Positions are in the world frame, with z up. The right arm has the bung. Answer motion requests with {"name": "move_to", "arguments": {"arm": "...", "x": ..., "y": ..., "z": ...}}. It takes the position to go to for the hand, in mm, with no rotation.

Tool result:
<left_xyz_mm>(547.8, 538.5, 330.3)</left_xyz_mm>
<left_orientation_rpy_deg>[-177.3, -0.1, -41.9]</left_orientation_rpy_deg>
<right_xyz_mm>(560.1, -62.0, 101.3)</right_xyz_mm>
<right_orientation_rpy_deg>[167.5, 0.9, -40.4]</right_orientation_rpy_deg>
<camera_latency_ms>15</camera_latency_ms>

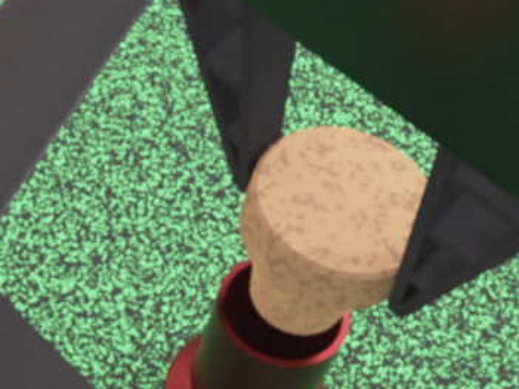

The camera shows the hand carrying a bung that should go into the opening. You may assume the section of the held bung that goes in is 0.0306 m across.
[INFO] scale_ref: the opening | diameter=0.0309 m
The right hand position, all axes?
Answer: (560.1, -62.0, 101.3)
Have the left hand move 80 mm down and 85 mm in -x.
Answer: {"name": "move_to", "arguments": {"arm": "left", "x": 462.8, "y": 538.5, "z": 250.3}}
